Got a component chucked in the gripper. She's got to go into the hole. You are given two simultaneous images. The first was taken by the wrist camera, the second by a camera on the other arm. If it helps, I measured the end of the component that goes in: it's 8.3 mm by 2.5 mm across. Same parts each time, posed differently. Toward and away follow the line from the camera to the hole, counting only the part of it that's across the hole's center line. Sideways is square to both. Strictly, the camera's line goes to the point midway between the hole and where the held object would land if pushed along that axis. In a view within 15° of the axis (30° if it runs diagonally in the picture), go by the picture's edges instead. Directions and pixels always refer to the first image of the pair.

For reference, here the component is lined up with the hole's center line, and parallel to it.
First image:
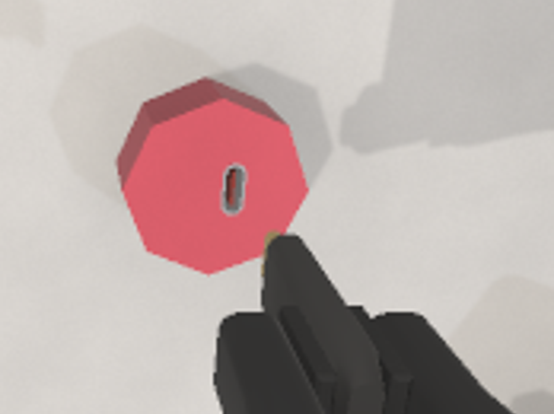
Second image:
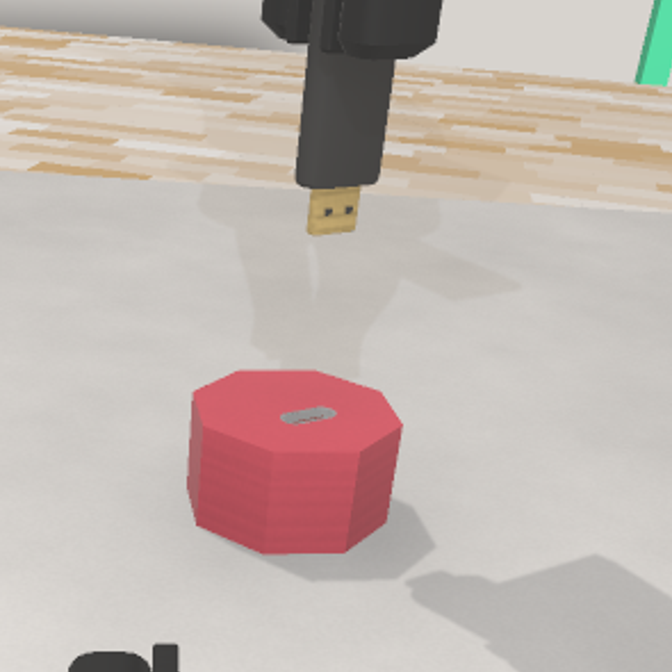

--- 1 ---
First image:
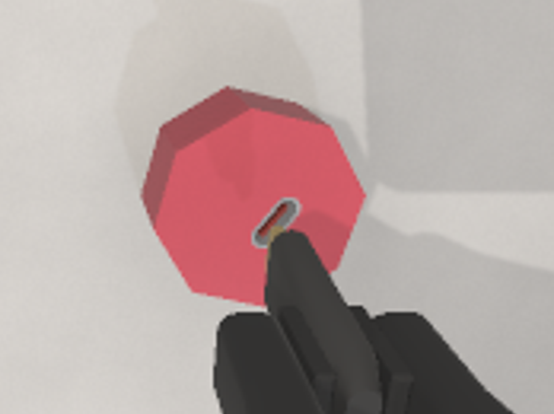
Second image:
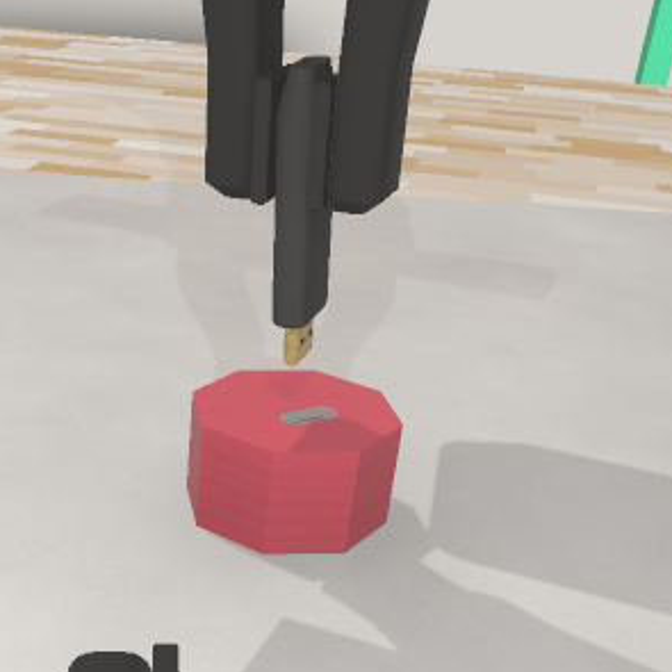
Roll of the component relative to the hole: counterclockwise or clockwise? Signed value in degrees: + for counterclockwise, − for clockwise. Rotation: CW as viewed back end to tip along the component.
36
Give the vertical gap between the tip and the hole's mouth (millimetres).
9.9 mm
